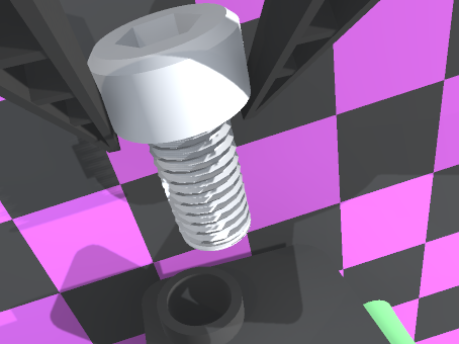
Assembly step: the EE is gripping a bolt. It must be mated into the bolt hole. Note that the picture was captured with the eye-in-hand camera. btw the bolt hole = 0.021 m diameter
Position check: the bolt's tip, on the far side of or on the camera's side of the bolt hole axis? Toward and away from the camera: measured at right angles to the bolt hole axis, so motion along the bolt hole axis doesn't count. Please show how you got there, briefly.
Tip at (216, 225), bolt hole at (198, 298)
Gap along the axis ≈ 29.6 mm
Pushed straight in, it lands at (228, 297)
Its miss has a component of 5.0 px towards the camera
Scale that way ≈ 2.49 px/mm
Offset = 5.0 / 2.49 = 2.0 mm
Answer: Camera's side
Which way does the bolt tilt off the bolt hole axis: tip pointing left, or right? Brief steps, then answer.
Tip at (216, 225)
50 mm back along its center line: (164, 49)
If it were straight, that would be at (184, 39)
The difference has a component of 22.5 px left
At about 4.94 px/mm, that's 22.5 / 4.94 = 4.6 mm
Its back end leans asin(4.6 / 50) = 5° that way, so its tip points right
Answer: Right
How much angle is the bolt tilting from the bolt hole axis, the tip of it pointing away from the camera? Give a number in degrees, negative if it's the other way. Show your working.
Tip at (216, 225)
50 mm back along its center line: (164, 49)
If it were straight, that would be at (184, 39)
The difference has a component of 3.5 px towards the camera
At about 1.28 px/mm, that's 3.5 / 1.28 = 2.7 mm
Its back end leans asin(2.7 / 50) = 3° that way, so its tip points away from the camera
Answer: 3
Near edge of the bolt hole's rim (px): (203, 325)
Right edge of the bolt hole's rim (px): (231, 291)
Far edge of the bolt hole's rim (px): (195, 274)
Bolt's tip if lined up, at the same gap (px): (182, 227)
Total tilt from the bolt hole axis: 6°
